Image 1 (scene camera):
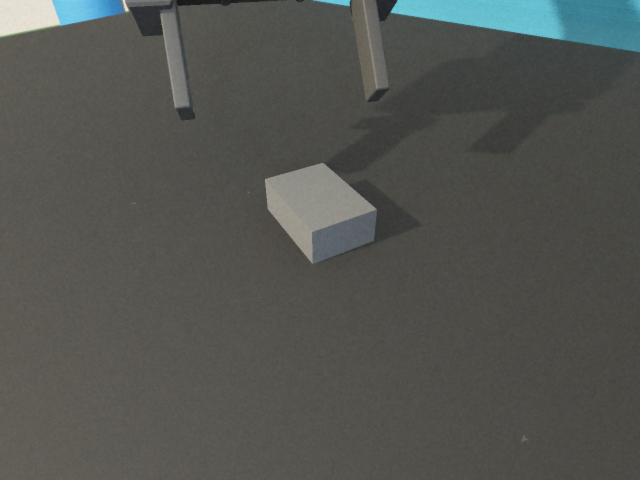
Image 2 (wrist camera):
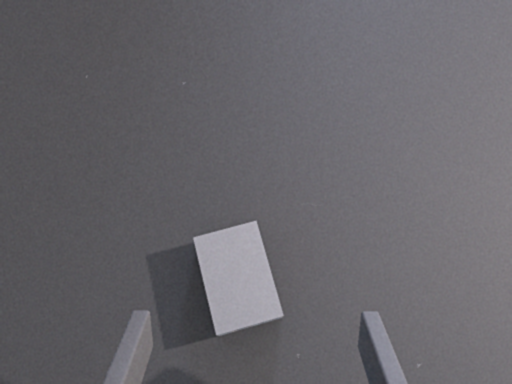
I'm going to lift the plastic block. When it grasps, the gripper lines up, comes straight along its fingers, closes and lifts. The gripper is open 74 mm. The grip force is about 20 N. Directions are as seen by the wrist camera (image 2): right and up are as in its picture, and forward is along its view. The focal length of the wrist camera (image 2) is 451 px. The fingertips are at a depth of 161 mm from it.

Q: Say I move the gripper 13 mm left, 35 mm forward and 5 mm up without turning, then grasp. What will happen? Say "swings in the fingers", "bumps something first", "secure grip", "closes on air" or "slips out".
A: secure grip
